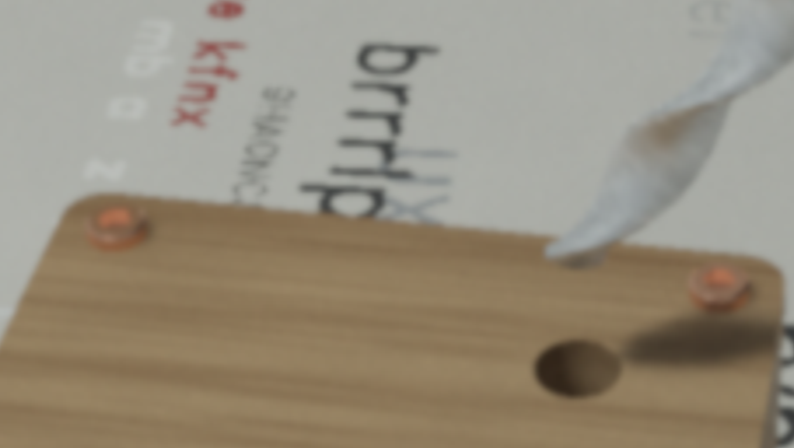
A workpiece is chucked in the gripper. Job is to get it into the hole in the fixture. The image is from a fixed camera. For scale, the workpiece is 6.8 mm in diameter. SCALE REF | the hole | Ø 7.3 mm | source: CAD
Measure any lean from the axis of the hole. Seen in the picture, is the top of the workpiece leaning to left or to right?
right

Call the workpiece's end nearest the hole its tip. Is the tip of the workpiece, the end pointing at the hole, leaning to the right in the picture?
No
